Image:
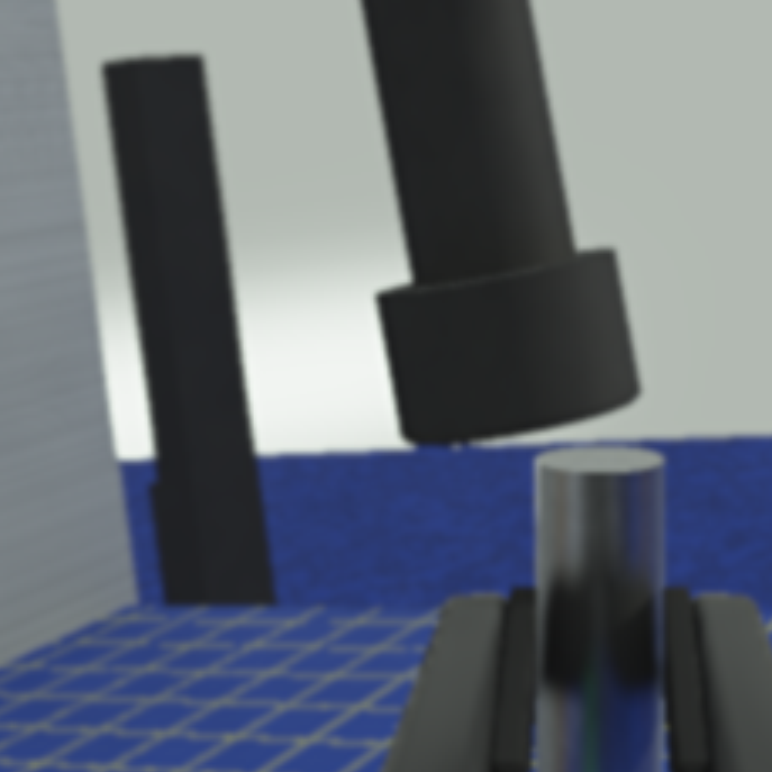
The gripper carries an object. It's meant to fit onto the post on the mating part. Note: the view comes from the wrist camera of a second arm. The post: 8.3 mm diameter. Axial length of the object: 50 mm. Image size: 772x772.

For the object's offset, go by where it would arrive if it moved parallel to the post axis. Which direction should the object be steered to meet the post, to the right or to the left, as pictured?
It should be steered to the right.
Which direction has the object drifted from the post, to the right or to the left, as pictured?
It has drifted to the left.
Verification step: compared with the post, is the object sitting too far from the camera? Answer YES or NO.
NO
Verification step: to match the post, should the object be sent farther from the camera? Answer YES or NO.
YES
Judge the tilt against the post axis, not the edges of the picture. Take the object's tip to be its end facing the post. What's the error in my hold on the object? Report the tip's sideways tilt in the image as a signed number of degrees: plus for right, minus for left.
10°
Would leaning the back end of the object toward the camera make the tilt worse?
No
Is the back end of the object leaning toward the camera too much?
No
